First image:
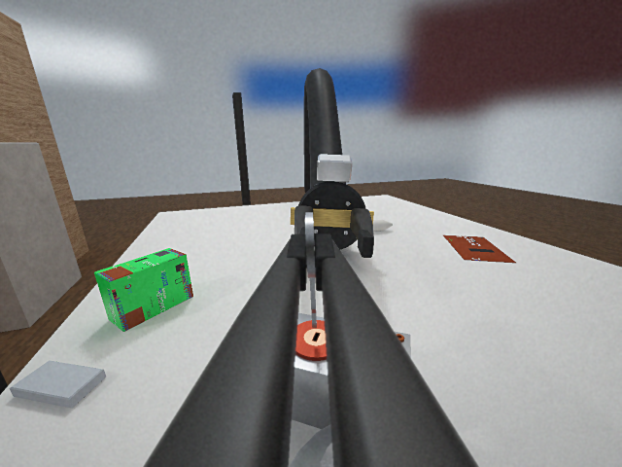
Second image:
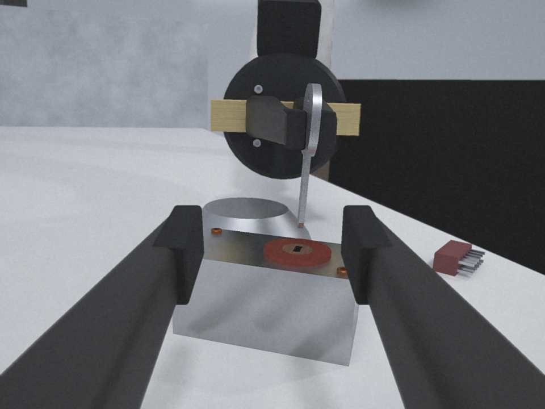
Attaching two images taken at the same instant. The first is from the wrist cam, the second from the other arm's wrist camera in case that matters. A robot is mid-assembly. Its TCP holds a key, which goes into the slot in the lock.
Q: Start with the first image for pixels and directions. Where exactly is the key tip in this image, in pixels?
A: (314, 327)
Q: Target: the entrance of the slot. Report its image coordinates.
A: (316, 336)
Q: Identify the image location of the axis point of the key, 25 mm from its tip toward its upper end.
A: (312, 281)
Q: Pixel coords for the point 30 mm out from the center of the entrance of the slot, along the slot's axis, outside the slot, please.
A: (315, 284)
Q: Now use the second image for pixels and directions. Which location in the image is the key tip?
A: (299, 227)
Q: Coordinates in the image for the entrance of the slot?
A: (297, 248)
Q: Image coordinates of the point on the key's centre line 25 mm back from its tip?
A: (306, 166)
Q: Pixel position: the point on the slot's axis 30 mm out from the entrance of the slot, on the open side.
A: (301, 175)
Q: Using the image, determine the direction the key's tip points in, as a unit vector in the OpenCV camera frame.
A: [-0.08, 0.96, 0.26]
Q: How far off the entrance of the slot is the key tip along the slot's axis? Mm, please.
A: 8.2 mm
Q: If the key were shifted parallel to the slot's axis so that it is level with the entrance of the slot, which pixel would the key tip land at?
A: (298, 246)
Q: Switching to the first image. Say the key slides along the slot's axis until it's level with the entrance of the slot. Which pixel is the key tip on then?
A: (314, 340)
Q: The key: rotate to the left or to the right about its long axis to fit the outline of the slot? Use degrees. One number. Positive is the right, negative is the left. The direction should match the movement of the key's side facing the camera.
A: -18
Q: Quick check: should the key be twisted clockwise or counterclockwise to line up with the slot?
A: clockwise
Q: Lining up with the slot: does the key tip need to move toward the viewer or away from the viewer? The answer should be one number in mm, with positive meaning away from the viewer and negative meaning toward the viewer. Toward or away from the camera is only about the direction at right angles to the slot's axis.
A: 2.8
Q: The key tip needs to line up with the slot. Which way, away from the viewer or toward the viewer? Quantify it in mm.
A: 2.8 mm away
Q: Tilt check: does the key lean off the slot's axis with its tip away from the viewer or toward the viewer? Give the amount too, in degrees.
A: 1 degree toward
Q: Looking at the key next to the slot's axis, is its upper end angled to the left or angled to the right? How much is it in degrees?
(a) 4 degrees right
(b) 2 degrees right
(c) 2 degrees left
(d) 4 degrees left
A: c
